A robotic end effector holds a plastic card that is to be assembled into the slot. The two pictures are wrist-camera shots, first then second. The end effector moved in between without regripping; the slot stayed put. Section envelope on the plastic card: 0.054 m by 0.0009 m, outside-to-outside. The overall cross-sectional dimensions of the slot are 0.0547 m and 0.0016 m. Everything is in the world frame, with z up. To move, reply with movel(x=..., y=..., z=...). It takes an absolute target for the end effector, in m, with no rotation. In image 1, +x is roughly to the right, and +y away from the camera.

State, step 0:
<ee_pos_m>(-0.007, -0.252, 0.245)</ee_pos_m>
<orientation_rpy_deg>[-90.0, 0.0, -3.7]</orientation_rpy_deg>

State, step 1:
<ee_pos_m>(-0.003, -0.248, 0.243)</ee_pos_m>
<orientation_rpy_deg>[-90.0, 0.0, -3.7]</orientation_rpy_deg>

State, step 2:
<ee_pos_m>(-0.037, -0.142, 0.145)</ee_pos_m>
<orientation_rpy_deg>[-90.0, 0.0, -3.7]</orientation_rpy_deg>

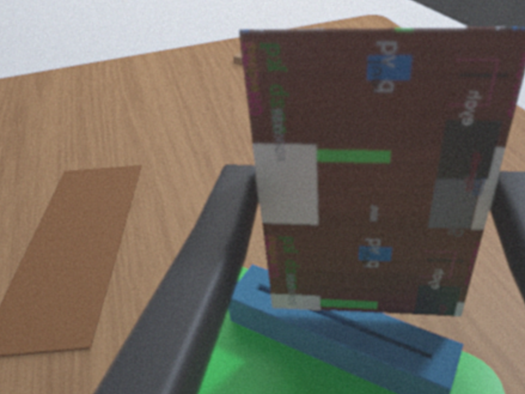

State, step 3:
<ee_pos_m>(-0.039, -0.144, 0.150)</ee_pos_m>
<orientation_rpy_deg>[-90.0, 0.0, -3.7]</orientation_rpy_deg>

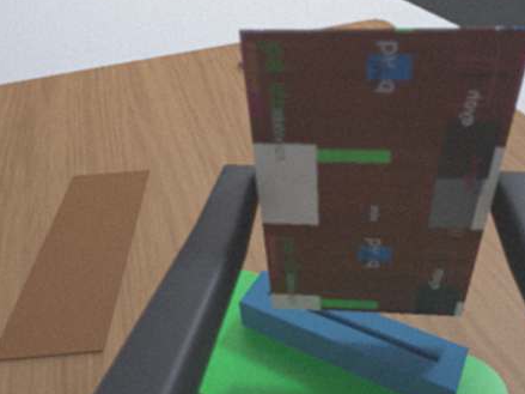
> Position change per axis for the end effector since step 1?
(-0.036, 0.104, -0.093)
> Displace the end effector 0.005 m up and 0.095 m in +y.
movel(x=-0.039, y=-0.049, z=0.155)
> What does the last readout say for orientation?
[-90.0, 0.0, -3.7]
